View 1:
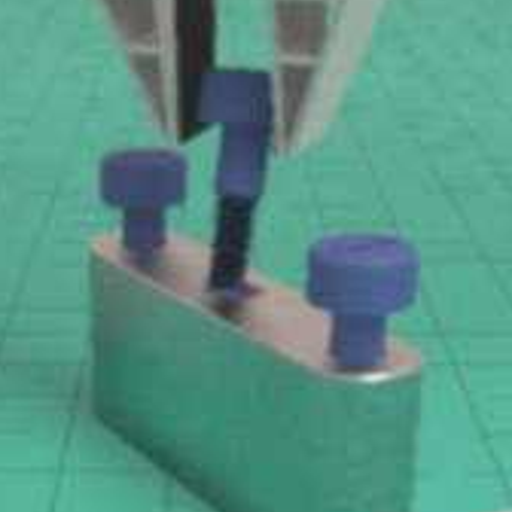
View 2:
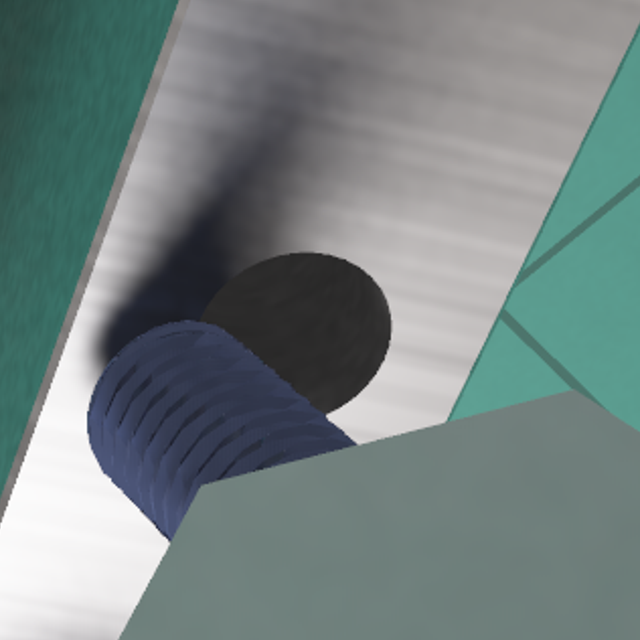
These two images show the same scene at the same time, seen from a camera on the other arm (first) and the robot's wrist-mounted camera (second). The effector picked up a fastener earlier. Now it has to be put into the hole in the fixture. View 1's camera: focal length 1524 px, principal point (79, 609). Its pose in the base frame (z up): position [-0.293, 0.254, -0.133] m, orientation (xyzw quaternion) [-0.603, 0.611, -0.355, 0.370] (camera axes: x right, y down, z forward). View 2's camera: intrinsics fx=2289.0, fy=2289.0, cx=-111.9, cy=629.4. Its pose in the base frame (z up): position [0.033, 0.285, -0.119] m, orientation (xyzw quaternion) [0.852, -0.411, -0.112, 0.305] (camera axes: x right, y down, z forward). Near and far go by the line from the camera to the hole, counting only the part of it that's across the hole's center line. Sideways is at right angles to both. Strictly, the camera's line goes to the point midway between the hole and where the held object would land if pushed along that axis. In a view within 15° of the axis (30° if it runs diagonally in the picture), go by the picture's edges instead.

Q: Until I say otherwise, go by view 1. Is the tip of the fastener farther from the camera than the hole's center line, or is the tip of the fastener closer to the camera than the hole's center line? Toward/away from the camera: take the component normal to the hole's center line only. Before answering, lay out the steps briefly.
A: View 1: tip at (224, 293), hole at (238, 291)
View 2: tip at (169, 404), hole at (292, 341)
Let g be the gap along the axis, d the offset away from view 1's camera, and s the offset to the right in view 1
s ≈ -2.7 mm
In view 1 it looks -0.5 mm out along the axis: 0.96 g + 0.29 d = -0.5
In view 2 it looks -7.1 mm across the axis (right is positive): 0.93 d + 0.36 s = -7.1
Solving: g = 1.5 mm, d = -6.6 mm
Answer: closer
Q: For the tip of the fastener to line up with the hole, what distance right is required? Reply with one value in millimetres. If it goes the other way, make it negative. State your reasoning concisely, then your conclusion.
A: Tip at (224, 293), hole at (238, 291)
Gap along the axis ≈ 1.4 mm
Pushed straight in, it lands at (224, 301)
Its miss has a component of 13.7 px left
Scale that way ≈ 5.12 px/mm
Offset = 13.7 / 5.12 = 2.7 mm
Answer: 2.7
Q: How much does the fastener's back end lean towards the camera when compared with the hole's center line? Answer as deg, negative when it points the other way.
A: -15
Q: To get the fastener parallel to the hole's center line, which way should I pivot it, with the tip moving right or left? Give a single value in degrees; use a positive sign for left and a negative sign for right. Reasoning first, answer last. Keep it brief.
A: Tip at (224, 293)
30 mm back along its center line: (246, 133)
If it were straight, that would be at (227, 134)
The difference has a component of 18.3 px right
At about 5.37 px/mm, that's 18.3 / 5.37 = 3.4 mm
Its back end leans asin(3.4 / 30) = 7° that way, so its tip points left
Answer: -7
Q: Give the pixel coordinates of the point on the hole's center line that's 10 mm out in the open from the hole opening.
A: (239, 241)
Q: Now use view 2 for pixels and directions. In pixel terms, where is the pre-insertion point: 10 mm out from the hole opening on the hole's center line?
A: (333, 445)
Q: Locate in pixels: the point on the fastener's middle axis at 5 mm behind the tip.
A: (210, 445)
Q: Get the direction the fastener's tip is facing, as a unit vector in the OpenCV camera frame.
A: [-0.32, -0.49, 0.81]
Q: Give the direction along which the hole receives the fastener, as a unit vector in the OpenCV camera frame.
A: [-0.06, -0.61, 0.79]
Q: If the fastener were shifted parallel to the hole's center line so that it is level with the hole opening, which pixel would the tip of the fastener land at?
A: (164, 389)
